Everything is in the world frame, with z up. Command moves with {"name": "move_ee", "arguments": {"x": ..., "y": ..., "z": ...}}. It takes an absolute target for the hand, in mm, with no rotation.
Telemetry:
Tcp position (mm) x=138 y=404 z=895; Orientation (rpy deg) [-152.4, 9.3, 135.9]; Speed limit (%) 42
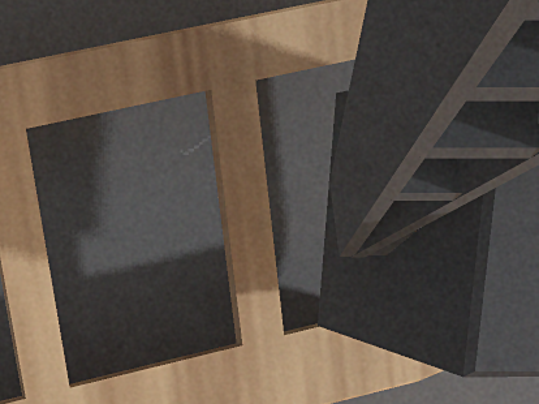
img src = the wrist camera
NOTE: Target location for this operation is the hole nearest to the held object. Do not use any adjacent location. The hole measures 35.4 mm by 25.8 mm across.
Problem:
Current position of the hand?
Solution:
x=138 y=404 z=895
